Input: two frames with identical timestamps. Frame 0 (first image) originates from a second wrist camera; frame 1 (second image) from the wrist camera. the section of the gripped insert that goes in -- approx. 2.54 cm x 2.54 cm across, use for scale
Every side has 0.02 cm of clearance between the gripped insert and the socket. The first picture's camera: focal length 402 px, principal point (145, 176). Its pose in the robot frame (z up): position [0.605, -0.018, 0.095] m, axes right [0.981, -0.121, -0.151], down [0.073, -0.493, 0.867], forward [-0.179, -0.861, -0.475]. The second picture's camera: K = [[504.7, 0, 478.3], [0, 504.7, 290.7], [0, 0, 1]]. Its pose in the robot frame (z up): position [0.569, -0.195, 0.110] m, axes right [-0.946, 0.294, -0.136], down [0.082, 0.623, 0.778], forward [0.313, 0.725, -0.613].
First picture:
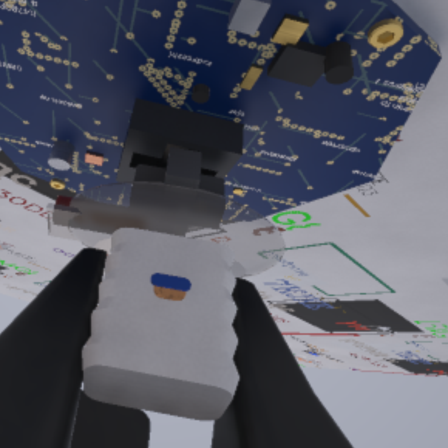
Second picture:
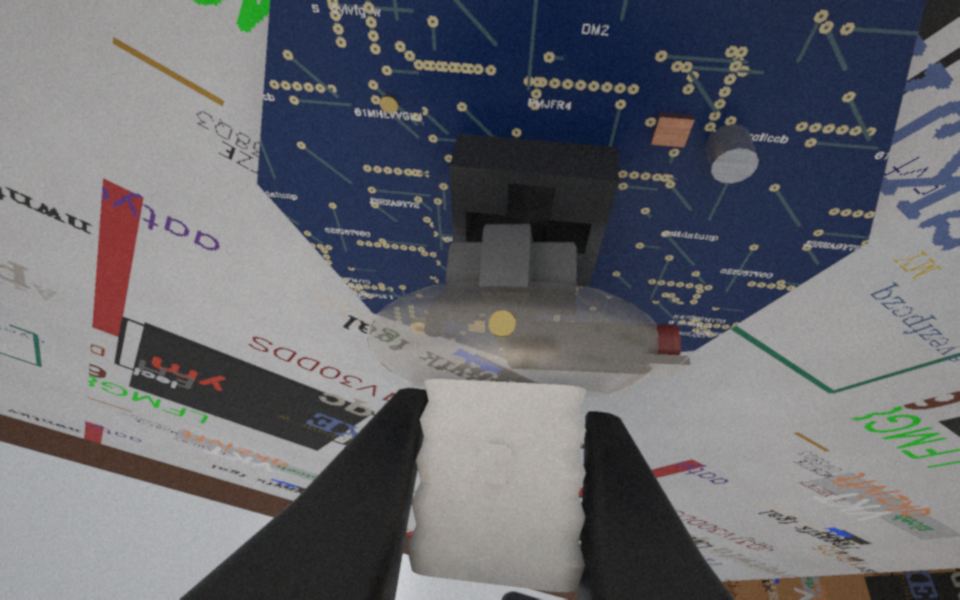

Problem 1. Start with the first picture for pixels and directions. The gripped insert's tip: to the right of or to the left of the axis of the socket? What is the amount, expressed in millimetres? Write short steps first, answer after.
Leading end at (178, 181), socket at (172, 169)
Gap along the axis ≈ 4.3 mm
Pushed straight in, it lands at (180, 169)
Its miss has a component of 7.7 px to the right
Scale that way ≈ 3.33 px/mm
Offset = 7.7 / 3.33 = 2.3 mm
Answer: right, 2.3 mm
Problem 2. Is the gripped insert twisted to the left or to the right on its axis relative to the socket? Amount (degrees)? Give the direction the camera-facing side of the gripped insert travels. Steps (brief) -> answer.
Across its leading end, its midline runs from (138, 174) to (219, 188)
Matched to the socket, that would run from (139, 170) to (217, 192)
So it's rolled about 8° to the left
Answer: left, 8°
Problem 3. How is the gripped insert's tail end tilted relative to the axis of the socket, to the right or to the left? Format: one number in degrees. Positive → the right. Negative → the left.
0
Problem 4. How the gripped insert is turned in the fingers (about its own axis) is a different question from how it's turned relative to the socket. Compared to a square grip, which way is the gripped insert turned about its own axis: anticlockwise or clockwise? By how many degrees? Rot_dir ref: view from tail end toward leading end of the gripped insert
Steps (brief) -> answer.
Across its leading end, its midline runs from (138, 174) to (219, 188)
Square in the fingers, that would run from (139, 171) to (217, 191)
So it's rolled about 7° anticlockwise
Answer: anticlockwise, 7°
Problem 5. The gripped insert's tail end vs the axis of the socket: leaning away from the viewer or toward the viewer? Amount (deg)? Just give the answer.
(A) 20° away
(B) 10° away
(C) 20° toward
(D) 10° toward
C
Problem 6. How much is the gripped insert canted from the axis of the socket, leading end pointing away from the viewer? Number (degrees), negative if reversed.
20
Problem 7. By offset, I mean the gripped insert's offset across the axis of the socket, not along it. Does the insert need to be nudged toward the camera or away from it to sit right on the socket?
Away from it
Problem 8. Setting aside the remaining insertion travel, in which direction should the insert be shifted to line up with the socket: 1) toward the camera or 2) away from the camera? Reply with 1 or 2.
2
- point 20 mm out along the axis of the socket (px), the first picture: (164, 231)
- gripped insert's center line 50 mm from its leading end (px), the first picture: (160, 345)
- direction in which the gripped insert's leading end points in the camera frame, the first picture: [0.14, -0.65, 0.74]
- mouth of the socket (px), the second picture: (526, 233)
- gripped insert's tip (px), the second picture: (513, 250)
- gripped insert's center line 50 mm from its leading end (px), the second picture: (499, 513)
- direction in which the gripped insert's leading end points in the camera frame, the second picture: [0.07, -0.94, 0.32]
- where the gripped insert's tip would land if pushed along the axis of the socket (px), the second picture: (515, 236)
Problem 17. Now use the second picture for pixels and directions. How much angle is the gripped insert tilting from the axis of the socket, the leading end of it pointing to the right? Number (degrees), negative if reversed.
-4
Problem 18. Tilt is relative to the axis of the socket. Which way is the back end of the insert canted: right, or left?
It's canted right.
